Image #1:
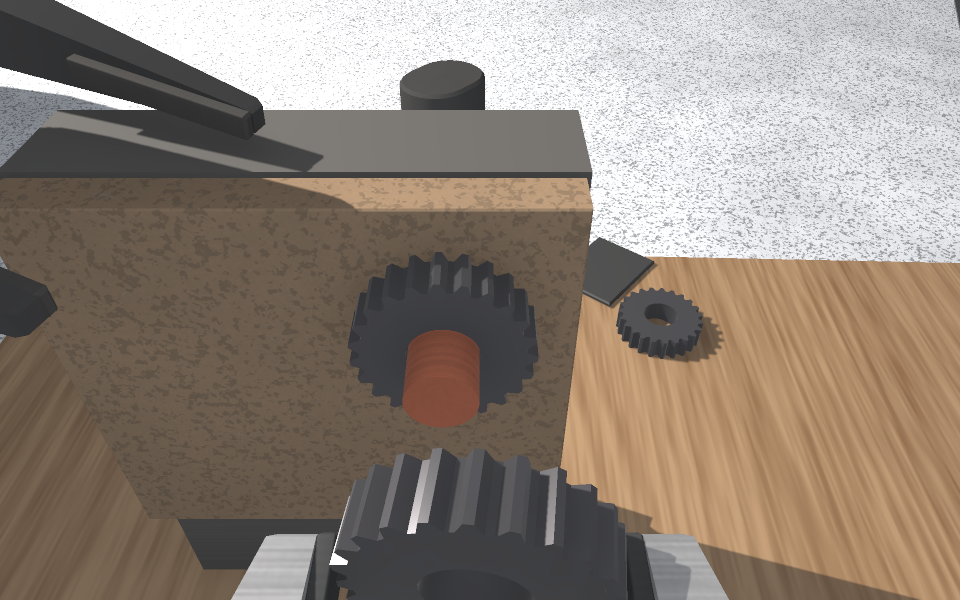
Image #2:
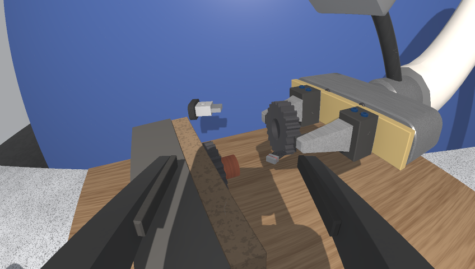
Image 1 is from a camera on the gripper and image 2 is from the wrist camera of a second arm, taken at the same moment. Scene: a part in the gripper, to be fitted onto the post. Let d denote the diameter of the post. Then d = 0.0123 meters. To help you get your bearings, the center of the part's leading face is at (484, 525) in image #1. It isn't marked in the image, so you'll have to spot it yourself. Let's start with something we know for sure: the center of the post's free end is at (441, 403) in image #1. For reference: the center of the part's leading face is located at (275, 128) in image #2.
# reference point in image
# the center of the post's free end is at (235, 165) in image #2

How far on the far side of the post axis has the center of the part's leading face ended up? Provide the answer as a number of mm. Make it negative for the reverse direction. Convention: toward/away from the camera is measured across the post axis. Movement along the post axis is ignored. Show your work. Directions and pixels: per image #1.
Image #1: leading end at (484, 525), post at (441, 403)
Image #2: leading end at (275, 128), post at (235, 165)
Let g be the gap along the axis, d the offset away from image #1's camera, and s the offset to the right in image #1
s ≈ 6.4 mm
In image #1 it looks 13.9 mm out along the axis: 0.76 g + 0.65 d - 0.02 s = 13.9
In image #2 it looks 28.3 mm out along the axis: 0.97 g - 0.14 d - 0.22 s = 28.3
Solving: g = 28.9 mm, d = -12.2 mm
Answer: -12.2
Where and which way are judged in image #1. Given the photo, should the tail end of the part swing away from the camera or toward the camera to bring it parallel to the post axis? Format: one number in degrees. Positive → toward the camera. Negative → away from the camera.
+4
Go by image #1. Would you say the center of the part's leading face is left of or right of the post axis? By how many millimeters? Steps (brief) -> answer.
Leading end at (484, 525), post at (441, 403)
Gap along the axis ≈ 28.9 mm
Pushed straight on, it lands at (483, 349)
Its miss has a component of 41.4 px right
Scale that way ≈ 6.52 px/mm
Offset = 41.4 / 6.52 = 6.3 mm
Answer: right, 6.3 mm
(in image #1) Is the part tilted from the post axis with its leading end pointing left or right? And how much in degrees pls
right, 7 degrees
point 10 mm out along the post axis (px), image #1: (438, 455)
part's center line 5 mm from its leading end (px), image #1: (479, 567)
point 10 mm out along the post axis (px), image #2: (252, 160)
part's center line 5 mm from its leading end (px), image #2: (283, 127)
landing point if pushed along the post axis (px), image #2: (229, 140)
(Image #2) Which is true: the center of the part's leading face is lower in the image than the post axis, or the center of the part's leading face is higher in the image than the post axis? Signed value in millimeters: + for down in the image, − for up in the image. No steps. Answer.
-13.9
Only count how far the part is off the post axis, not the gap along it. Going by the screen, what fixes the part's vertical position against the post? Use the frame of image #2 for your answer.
Bring it lower
